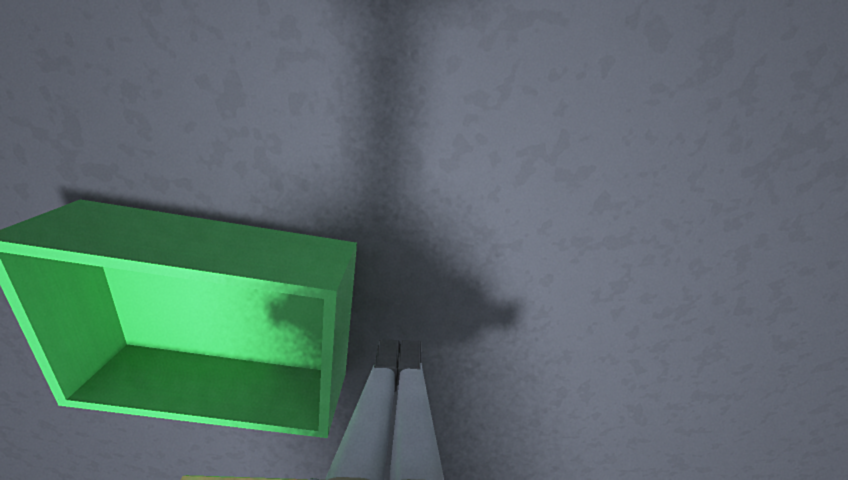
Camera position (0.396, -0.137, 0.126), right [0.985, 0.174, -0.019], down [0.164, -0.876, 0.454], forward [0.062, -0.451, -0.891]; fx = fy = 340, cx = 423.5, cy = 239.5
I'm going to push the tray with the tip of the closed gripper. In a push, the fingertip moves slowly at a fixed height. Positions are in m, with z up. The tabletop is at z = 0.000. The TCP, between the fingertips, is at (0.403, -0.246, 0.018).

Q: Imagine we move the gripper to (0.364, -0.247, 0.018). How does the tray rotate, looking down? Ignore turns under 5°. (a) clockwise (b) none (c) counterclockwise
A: b

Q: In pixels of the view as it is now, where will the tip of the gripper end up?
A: (309, 340)

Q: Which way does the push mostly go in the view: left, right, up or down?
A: left

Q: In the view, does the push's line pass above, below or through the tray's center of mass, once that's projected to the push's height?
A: Through it
